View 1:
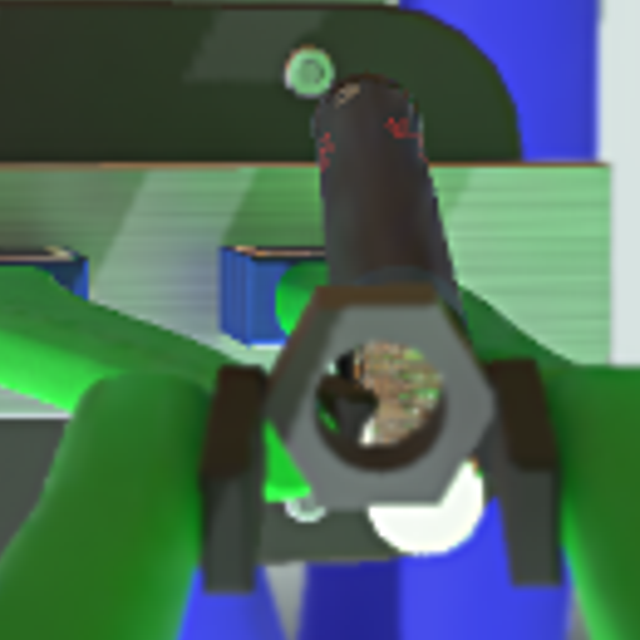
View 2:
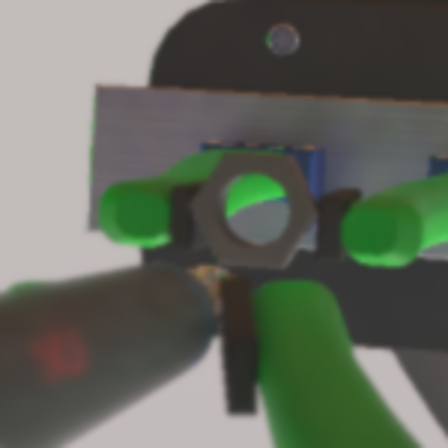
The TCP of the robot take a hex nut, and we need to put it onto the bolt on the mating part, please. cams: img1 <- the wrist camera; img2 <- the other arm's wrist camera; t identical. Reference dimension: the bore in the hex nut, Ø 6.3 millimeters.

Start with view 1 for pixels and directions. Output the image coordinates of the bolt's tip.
(426, 499)
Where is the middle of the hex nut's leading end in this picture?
(375, 380)
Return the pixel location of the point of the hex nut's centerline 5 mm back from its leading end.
(380, 407)
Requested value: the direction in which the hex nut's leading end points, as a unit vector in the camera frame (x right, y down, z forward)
[-0.05, -0.14, 0.99]
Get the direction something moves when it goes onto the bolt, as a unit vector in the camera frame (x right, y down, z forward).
[-0.04, -0.19, 0.98]
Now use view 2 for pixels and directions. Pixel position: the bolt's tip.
(210, 300)
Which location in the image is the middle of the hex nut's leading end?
(252, 210)
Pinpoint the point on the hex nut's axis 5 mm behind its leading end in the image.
(259, 207)
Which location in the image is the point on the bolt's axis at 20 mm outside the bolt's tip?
(241, 288)
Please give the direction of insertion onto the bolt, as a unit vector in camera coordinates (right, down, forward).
[-0.17, -0.07, -0.98]
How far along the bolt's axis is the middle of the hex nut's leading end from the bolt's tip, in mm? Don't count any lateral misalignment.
4.0 mm
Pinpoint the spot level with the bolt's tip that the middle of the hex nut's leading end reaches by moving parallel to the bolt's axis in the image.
(246, 211)
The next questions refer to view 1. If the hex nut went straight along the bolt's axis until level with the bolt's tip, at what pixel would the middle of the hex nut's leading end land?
(372, 355)
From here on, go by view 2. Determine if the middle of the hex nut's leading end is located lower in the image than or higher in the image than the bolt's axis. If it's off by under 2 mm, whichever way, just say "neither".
Higher
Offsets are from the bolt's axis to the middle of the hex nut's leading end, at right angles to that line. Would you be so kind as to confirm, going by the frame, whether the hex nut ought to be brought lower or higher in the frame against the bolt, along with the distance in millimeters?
Lower, 7.4 mm
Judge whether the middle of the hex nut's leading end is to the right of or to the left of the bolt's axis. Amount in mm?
Right, 3.0 mm
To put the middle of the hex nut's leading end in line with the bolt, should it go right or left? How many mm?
Left, 3.0 mm
